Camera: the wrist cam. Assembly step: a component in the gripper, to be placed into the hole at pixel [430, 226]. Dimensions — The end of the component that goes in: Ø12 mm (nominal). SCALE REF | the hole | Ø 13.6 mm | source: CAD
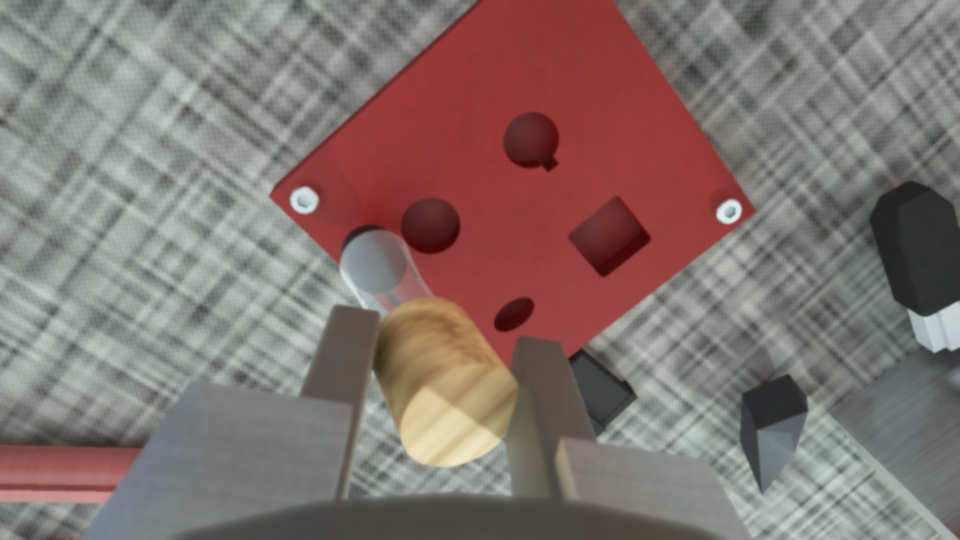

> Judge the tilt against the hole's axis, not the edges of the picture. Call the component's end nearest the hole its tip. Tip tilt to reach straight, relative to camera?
8° away from the camera.
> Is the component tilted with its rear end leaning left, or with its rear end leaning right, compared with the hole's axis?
Right
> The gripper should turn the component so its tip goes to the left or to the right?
So the tip goes to the right.
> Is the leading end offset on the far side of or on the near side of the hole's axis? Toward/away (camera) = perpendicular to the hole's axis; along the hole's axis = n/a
Far side
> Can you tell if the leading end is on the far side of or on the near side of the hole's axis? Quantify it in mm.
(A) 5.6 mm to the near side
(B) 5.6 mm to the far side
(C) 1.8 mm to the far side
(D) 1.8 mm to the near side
C
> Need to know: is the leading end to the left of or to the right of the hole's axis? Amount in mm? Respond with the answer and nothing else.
Left, 14.3 mm
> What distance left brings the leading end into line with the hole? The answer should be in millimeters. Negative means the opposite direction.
-14.3
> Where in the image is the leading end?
(367, 248)
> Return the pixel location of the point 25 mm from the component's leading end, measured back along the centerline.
(400, 307)
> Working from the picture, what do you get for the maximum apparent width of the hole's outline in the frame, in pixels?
60 px
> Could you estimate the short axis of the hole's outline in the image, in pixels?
56 px
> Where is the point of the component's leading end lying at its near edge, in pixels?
(366, 224)
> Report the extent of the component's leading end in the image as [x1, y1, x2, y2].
[341, 224, 392, 270]
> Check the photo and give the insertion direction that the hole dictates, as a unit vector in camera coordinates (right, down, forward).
[-0.12, -0.39, 0.91]
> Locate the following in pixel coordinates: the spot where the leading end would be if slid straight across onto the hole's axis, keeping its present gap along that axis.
(432, 236)
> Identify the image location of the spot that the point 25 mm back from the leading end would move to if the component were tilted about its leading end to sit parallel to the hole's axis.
(364, 295)
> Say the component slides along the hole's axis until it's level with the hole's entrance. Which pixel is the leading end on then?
(368, 237)
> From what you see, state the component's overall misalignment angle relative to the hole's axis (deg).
17°
